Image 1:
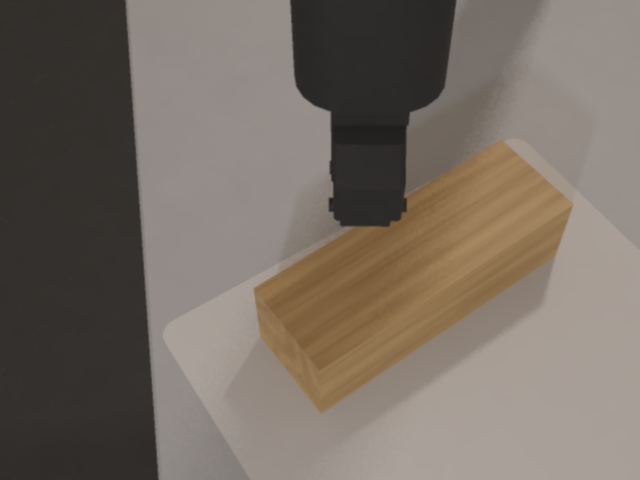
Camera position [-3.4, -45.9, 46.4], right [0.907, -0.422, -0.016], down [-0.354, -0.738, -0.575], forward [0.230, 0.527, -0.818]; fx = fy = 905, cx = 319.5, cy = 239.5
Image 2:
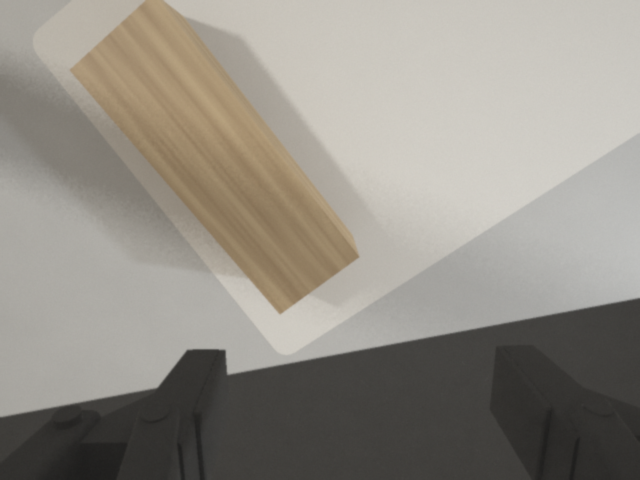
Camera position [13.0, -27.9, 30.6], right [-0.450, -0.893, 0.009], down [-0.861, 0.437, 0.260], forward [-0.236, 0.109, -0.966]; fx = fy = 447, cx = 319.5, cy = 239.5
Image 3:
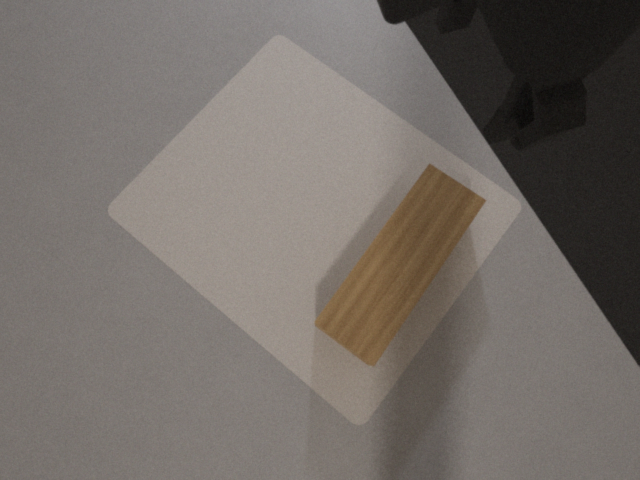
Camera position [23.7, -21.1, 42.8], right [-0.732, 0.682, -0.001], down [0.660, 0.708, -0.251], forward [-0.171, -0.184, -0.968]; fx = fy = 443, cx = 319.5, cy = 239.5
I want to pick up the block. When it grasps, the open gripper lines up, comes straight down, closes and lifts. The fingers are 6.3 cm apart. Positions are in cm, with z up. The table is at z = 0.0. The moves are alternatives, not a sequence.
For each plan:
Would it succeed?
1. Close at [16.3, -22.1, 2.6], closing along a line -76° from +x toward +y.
No.
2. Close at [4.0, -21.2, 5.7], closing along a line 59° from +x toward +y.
No.
